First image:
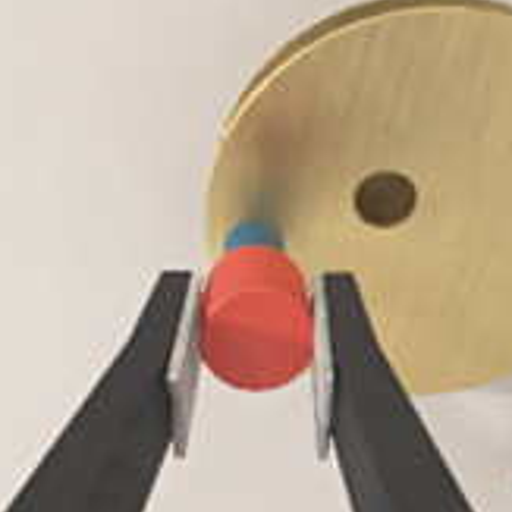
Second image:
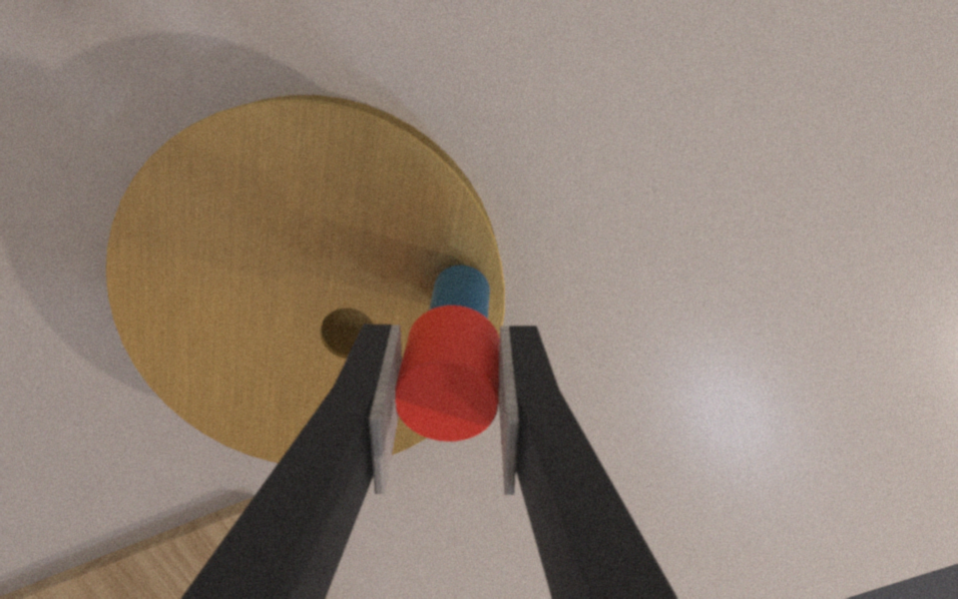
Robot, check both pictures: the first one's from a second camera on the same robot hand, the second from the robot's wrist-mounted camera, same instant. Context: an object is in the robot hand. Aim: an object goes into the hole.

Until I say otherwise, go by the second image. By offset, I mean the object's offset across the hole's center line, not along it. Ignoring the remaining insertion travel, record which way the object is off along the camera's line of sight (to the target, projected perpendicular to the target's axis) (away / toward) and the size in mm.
Toward, 19.1 mm
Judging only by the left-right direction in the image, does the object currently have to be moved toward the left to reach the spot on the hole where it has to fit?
Yes
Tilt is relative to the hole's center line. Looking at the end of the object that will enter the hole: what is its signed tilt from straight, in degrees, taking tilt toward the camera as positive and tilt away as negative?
10°
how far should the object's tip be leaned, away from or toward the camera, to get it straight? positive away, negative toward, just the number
+10°
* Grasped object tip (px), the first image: [253, 248]
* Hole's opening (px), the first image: [385, 200]
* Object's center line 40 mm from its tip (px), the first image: [257, 325]
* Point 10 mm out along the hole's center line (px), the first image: [389, 220]
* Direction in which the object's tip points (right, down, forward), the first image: [-0.06, -0.36, 0.93]
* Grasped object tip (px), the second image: [461, 289]
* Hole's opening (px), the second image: [348, 333]
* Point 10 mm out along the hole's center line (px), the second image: [342, 349]
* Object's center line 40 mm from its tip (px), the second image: [448, 383]
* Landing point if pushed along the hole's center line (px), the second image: [461, 288]
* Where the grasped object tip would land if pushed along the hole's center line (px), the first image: [253, 245]
